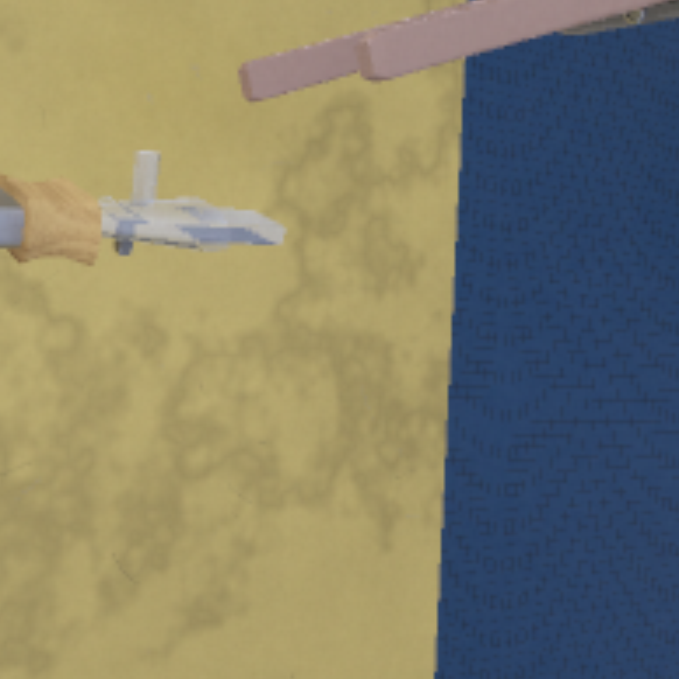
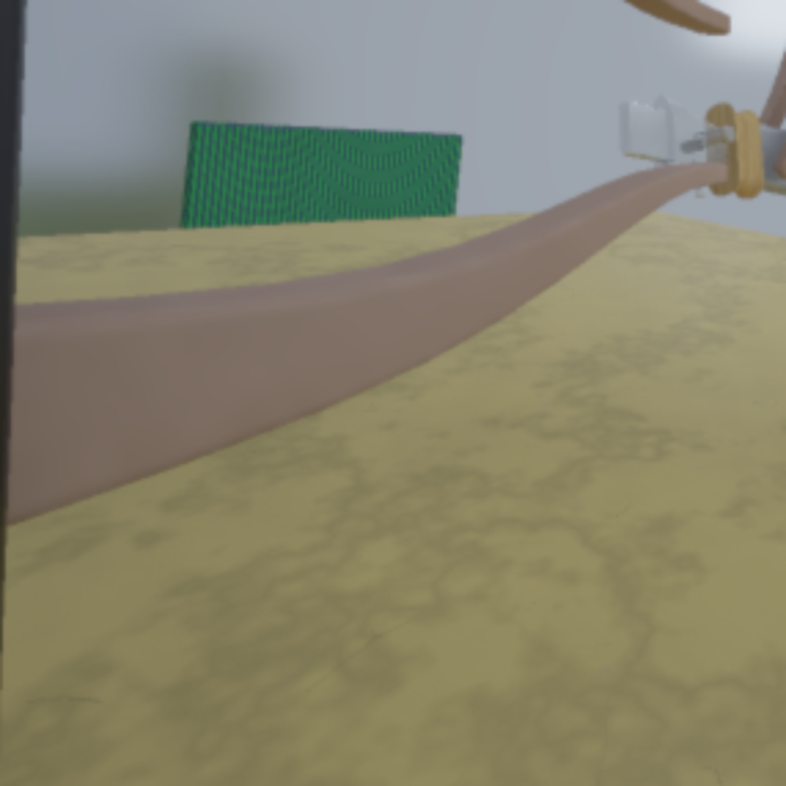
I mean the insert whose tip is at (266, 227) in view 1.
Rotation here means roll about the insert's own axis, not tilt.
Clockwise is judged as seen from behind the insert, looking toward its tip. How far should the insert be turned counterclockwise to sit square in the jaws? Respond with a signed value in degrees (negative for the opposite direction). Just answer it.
+15.5
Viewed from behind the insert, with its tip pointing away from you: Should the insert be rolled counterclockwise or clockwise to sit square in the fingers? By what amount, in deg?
15.5 degrees counterclockwise
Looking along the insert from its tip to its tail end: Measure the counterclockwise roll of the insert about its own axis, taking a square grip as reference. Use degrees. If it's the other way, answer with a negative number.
+15.5
